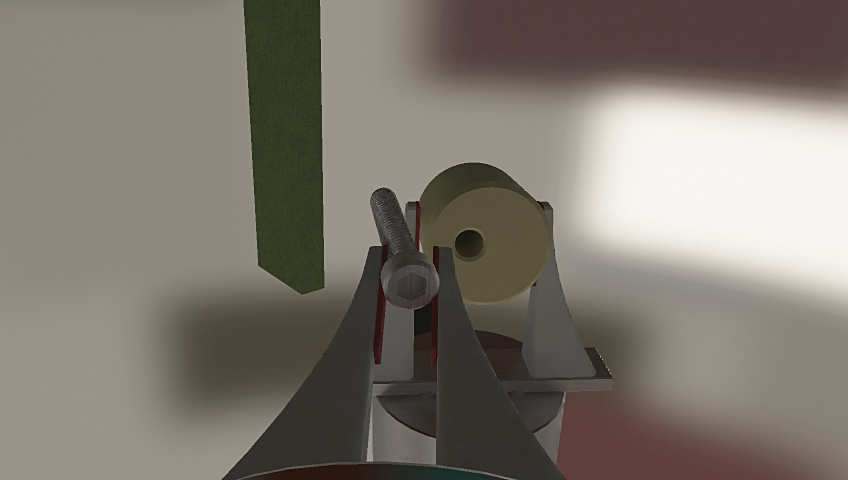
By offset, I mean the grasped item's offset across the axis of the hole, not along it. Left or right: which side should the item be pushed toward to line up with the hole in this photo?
right
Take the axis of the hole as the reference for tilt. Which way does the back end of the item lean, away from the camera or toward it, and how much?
Away from the camera, 9 degrees.
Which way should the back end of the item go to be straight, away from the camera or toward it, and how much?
Toward the camera, 9 degrees.
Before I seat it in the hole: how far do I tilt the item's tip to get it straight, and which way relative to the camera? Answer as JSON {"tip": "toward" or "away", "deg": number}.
{"tip": "away", "deg": 9}
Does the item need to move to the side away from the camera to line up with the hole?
Yes
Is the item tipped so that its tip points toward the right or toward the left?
Its tip points toward the left.
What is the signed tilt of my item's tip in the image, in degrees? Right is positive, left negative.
-3°
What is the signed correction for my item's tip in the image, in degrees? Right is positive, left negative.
3°
